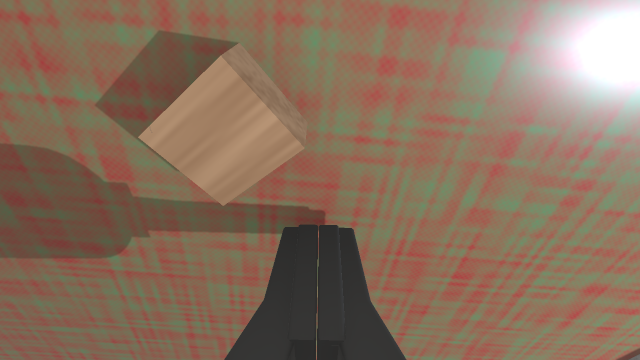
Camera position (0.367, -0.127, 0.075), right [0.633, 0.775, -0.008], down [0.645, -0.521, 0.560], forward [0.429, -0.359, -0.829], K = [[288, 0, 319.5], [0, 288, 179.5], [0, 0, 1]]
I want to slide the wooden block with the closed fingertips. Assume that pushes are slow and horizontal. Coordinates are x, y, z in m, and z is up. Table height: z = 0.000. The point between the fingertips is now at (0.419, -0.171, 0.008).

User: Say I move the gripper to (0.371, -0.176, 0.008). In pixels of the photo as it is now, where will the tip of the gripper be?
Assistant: (186, 146)

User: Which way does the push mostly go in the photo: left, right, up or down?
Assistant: left

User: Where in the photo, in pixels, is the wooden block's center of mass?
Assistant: (230, 129)

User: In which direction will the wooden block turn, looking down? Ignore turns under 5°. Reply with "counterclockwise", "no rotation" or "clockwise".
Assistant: clockwise
